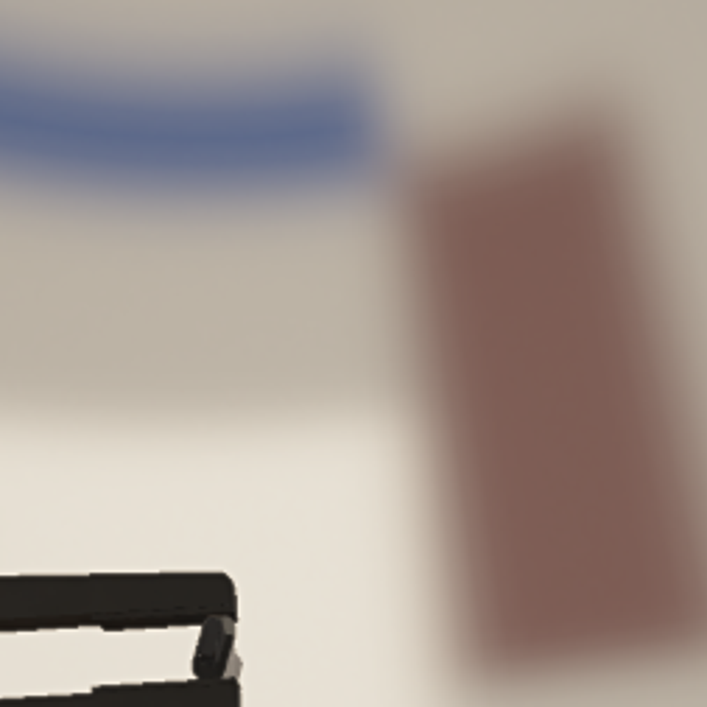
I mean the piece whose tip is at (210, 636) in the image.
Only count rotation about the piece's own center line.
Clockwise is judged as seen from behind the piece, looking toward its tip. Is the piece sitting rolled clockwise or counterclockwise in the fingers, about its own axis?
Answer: counterclockwise
